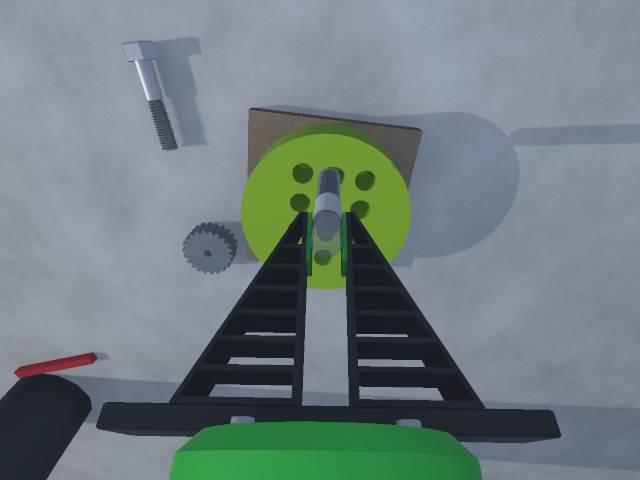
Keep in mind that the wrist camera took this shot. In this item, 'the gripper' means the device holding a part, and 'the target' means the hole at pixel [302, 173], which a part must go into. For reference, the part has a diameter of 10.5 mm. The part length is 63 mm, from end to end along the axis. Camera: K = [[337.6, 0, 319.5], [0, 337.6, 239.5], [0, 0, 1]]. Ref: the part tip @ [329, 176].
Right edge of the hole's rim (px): [313, 174]
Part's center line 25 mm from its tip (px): [328, 197]
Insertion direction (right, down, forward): [0.02, -0.47, 0.88]
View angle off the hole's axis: 18°
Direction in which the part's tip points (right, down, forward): [0.04, -0.52, 0.85]
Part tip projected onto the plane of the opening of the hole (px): [329, 165]
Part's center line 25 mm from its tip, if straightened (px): [329, 194]

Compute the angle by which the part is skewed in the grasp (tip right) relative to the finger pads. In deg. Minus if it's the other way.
1

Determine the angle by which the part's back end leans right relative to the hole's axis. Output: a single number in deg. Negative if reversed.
-1

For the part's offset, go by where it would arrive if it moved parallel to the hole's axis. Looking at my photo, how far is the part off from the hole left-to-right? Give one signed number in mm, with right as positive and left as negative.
+13.9 mm

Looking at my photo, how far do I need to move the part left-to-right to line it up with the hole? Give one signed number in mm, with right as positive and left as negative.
-13.9 mm

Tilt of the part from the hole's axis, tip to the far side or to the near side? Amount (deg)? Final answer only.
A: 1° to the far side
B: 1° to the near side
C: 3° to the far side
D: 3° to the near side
D

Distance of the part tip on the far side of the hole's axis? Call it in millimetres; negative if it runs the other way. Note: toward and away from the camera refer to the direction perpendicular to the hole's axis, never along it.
-6.2

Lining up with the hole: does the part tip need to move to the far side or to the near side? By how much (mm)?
6.2 mm to the far side
